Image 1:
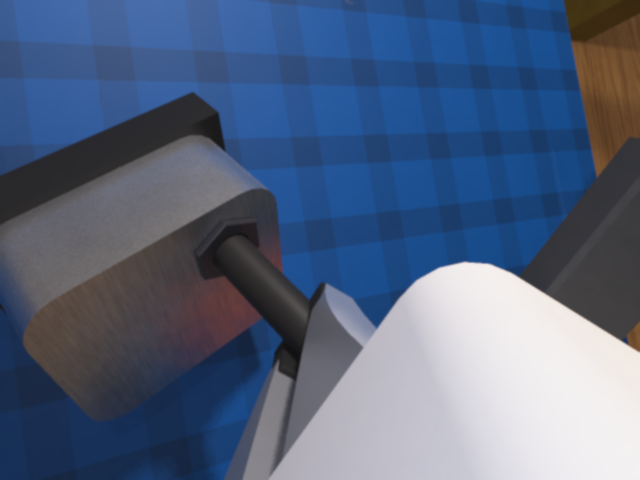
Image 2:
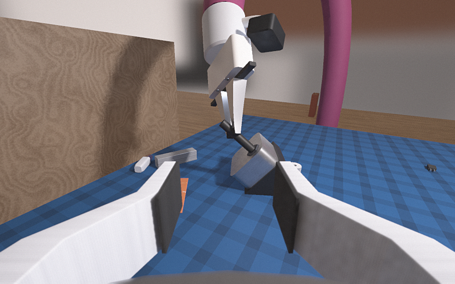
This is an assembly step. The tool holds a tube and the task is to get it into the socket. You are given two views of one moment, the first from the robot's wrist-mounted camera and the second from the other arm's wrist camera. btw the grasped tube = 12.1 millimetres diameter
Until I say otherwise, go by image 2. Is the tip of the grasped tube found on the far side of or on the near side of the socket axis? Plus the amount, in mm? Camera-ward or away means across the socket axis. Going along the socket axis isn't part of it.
far side, 0.3 mm

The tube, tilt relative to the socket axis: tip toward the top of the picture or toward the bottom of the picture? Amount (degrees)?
down, 0.1 degrees

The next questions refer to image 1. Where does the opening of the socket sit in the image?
(231, 251)

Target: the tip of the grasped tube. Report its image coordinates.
(231, 252)

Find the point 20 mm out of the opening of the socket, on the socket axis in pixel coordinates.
(273, 294)

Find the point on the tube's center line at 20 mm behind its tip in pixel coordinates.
(273, 295)

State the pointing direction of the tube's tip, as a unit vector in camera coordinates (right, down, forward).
[-0.66, -0.58, 0.48]

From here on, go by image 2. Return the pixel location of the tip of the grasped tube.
(252, 149)

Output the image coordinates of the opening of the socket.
(252, 149)

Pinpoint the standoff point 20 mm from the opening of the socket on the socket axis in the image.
(242, 140)

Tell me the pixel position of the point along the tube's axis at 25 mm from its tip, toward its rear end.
(239, 138)

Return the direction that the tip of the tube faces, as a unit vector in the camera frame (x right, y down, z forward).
[0.74, 0.65, 0.19]

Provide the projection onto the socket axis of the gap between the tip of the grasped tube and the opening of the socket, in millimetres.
0.2 mm

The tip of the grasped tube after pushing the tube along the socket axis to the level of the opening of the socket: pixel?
(252, 149)

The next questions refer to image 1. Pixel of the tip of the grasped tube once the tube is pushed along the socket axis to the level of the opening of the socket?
(230, 251)
